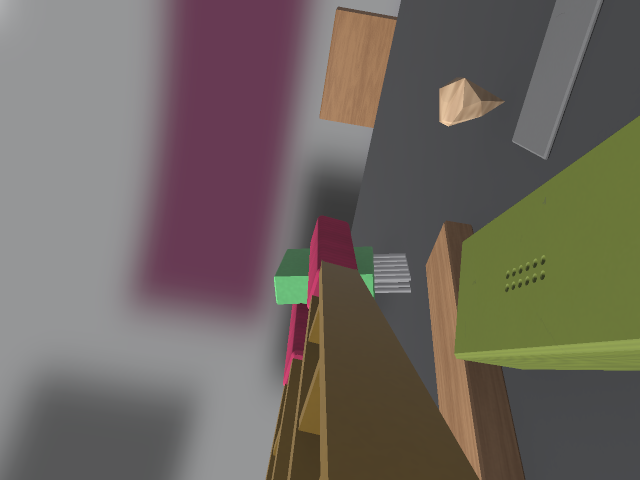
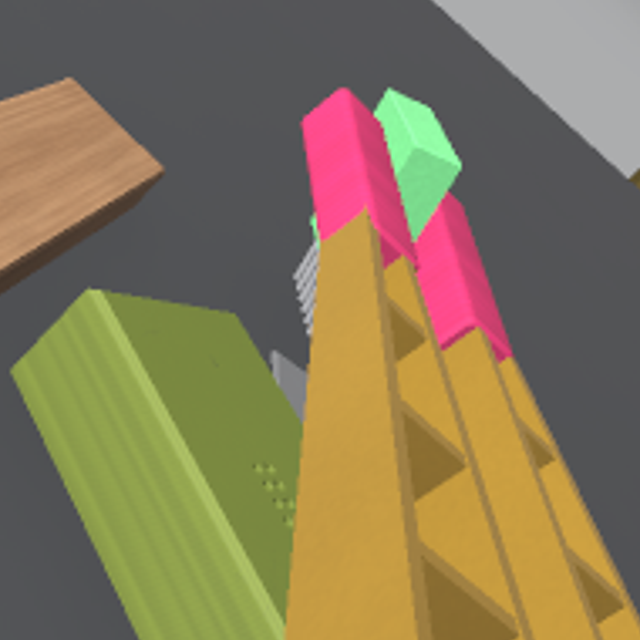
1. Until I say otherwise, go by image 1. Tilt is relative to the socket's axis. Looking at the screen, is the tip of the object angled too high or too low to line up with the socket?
Too high

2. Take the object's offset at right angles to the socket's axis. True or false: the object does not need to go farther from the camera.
True

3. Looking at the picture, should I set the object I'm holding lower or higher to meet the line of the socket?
higher

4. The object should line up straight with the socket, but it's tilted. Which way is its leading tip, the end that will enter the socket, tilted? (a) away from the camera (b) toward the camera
b

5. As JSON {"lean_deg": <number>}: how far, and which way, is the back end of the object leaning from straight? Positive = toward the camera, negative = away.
{"lean_deg": -7.9}
